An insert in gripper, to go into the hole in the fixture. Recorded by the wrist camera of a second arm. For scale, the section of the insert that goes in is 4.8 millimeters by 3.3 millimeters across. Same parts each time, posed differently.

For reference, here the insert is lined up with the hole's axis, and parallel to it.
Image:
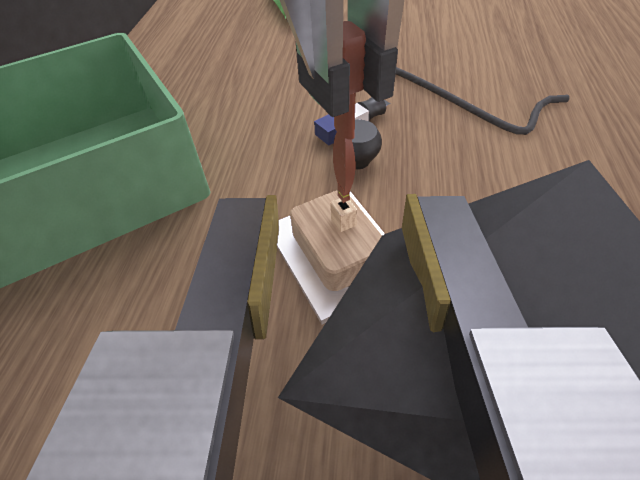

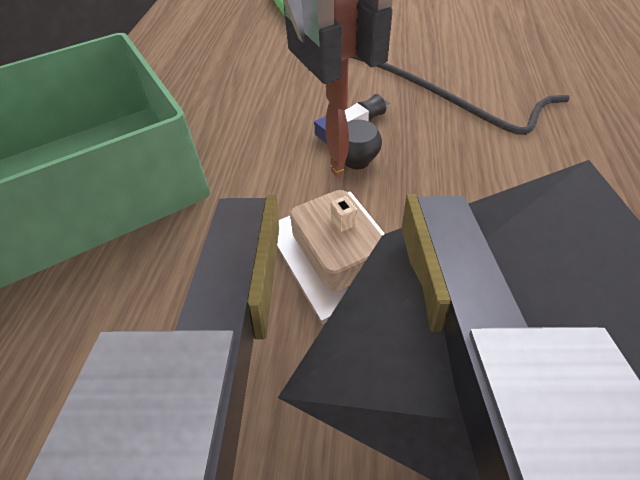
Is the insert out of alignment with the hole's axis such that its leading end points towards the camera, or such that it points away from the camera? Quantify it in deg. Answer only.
2° away
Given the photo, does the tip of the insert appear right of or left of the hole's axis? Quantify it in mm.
2.6 mm left
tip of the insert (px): (337, 173)
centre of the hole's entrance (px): (343, 205)
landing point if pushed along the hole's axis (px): (337, 199)
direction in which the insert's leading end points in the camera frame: [0.04, 0.59, 0.81]

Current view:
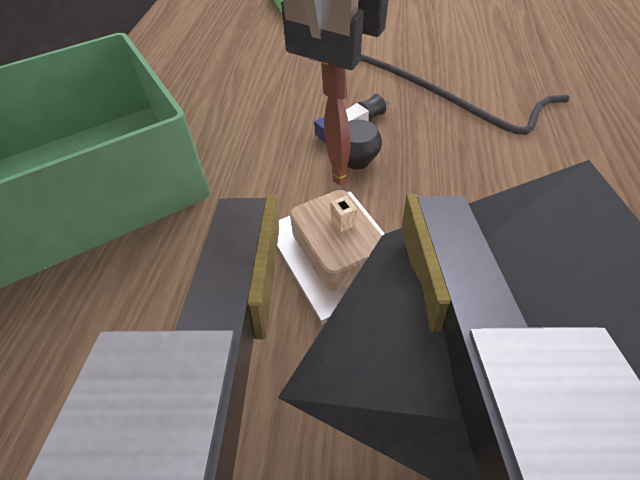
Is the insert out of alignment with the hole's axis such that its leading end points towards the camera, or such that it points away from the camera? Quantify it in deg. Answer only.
14° towards
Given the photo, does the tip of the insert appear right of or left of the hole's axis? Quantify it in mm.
1.6 mm left
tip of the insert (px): (339, 182)
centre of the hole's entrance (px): (343, 205)
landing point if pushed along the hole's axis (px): (339, 209)
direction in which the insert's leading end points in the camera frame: [0.08, 0.79, 0.61]

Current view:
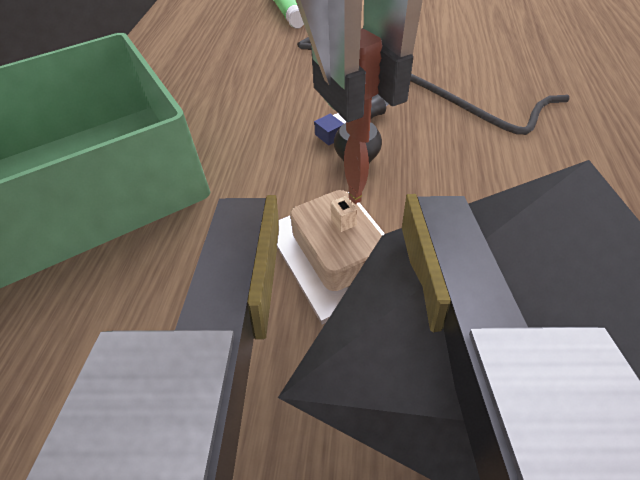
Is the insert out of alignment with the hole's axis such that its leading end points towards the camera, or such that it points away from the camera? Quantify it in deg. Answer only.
0°
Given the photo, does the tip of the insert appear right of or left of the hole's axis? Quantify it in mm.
4.8 mm right
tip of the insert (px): (354, 200)
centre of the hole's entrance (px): (343, 205)
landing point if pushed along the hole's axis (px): (354, 201)
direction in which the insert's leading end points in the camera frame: [0.04, 0.62, 0.78]

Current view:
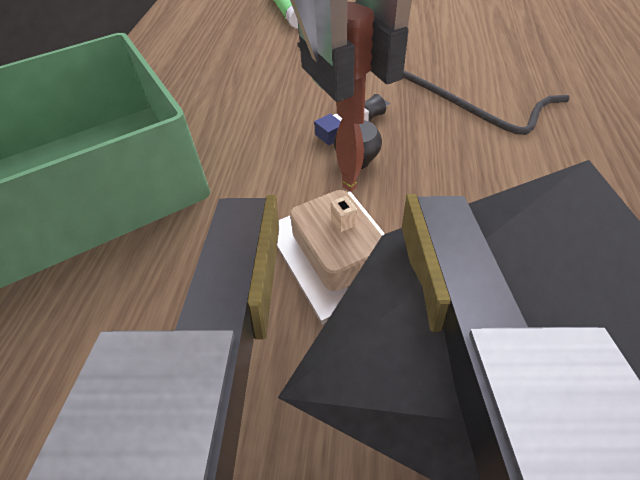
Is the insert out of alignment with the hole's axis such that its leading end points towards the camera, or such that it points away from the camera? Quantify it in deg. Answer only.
0°
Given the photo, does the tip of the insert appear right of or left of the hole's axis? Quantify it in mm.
2.3 mm right
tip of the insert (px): (349, 187)
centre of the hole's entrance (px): (343, 205)
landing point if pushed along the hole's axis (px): (348, 203)
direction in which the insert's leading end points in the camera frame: [0.05, 0.62, 0.79]
